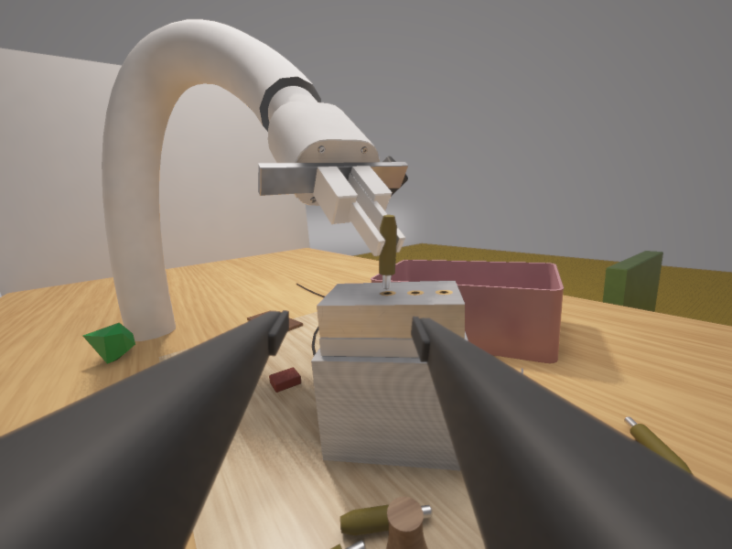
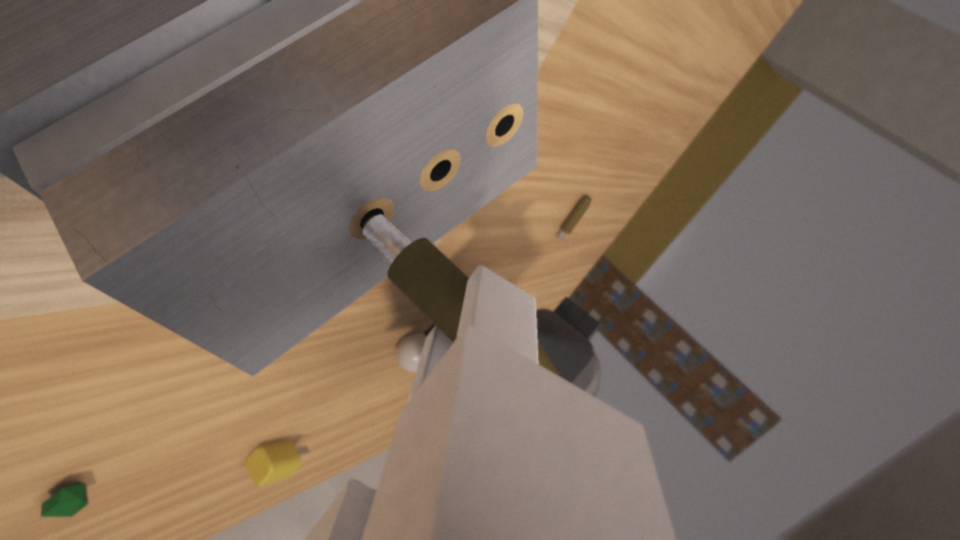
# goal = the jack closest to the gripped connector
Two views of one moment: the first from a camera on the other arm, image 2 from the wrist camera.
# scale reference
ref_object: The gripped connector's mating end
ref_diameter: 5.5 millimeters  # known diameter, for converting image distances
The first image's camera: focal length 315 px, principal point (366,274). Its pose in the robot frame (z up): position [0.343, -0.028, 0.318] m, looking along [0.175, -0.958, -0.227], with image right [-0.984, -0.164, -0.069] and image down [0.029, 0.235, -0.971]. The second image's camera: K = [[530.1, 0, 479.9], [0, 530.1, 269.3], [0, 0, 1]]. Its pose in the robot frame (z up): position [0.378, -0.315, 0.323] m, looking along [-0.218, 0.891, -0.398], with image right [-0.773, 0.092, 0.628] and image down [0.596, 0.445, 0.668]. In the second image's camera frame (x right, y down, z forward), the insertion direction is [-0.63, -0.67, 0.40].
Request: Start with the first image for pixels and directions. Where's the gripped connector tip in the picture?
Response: (386,288)

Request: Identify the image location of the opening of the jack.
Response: (387,293)

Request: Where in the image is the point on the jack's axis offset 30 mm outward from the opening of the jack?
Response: (385,247)

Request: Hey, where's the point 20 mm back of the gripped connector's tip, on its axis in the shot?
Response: (387,259)

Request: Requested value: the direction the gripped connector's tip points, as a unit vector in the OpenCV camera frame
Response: [-0.01, 0.93, 0.37]

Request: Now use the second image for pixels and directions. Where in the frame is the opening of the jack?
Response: (372,218)

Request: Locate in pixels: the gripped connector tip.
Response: (370,222)

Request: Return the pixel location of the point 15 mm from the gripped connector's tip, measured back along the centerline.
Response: (422,272)

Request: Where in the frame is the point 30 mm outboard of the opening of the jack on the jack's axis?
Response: (461,322)

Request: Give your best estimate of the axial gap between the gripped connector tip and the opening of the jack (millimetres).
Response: 2.7

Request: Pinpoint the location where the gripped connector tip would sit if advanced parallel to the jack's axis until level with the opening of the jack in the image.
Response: (363,214)

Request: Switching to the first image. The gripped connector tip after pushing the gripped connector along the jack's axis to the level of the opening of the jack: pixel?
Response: (386,292)

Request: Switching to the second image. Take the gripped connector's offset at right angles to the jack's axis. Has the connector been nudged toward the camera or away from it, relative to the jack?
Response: Toward it

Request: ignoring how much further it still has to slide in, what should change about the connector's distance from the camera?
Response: make it farther

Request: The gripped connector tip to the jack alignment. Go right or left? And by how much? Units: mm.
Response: 0.7 mm right

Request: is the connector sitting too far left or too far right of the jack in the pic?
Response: too far left

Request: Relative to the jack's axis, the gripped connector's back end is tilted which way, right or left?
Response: right

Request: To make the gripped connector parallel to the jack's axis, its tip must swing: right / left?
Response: right

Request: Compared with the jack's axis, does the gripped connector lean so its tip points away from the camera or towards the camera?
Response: towards

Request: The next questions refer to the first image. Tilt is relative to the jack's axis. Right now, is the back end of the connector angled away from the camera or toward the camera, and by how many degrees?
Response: Toward the camera, 8.2 degrees

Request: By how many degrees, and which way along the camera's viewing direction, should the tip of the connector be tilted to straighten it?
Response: 8.2° toward the camera
